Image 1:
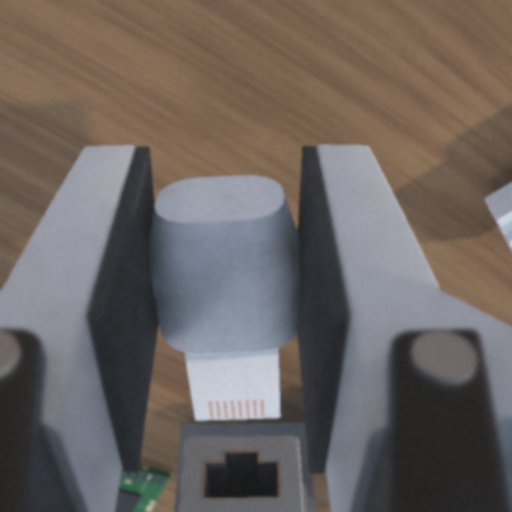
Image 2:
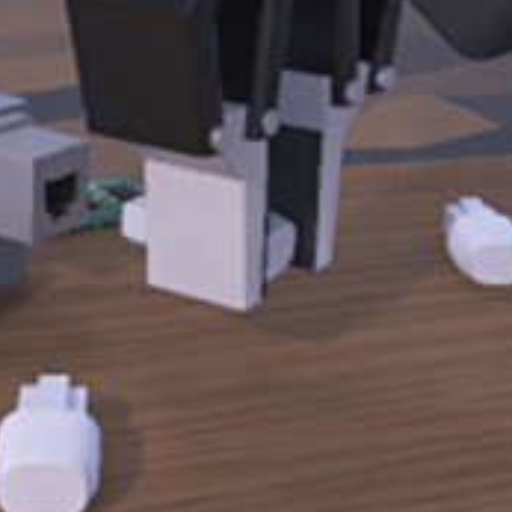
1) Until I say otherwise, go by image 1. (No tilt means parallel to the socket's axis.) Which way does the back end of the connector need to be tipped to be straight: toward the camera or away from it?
The back end needs to be tipped toward the camera.
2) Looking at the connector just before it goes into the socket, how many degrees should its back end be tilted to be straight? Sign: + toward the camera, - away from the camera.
+2°
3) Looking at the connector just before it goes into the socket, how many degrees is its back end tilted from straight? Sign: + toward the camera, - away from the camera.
-2°
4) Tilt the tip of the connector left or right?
Left
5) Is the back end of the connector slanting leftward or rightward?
It slants leftward.
